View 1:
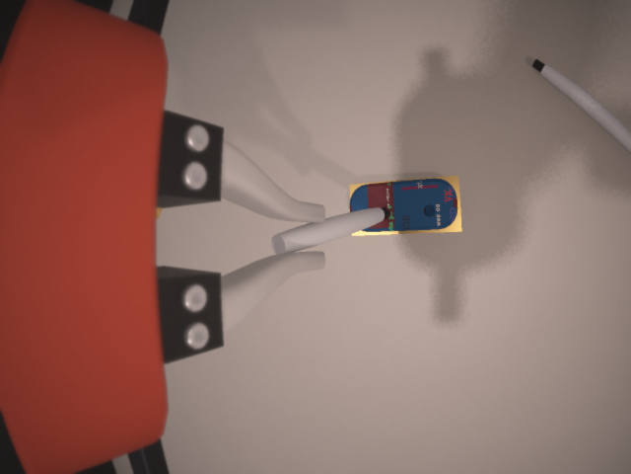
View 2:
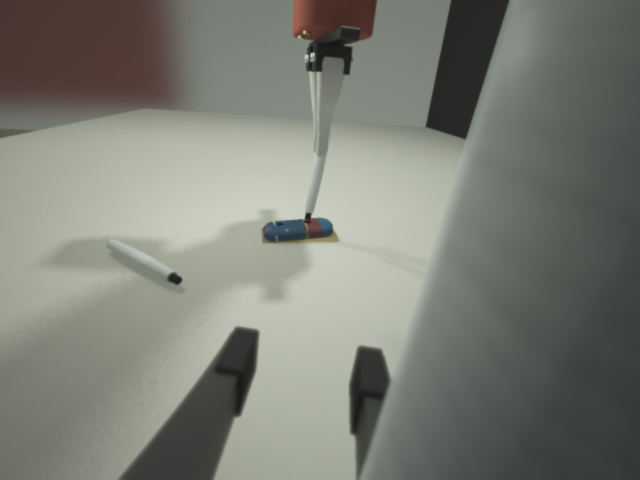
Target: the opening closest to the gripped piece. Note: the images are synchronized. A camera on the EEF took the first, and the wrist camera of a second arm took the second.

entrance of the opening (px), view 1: (385, 213)
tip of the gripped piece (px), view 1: (384, 213)
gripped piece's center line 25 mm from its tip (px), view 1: (358, 220)
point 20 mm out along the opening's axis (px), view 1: (374, 211)
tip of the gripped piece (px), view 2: (307, 219)
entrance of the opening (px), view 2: (307, 221)
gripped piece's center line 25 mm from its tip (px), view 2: (313, 190)
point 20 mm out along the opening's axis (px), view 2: (307, 200)
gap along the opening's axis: 2.7 mm
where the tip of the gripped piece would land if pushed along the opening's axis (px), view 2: (307, 221)
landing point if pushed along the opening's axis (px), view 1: (385, 213)
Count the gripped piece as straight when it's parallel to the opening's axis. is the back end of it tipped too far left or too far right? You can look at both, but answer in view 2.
right
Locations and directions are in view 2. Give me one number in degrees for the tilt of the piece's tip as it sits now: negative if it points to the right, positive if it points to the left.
+13°
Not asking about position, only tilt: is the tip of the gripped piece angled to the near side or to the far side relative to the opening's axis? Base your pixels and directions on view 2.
near side
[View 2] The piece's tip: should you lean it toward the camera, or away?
away
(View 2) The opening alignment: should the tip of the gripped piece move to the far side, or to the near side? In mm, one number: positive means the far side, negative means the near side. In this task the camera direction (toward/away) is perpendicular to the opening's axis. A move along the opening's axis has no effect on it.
0.0
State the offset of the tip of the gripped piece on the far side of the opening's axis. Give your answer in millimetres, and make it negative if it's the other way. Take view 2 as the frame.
0.0
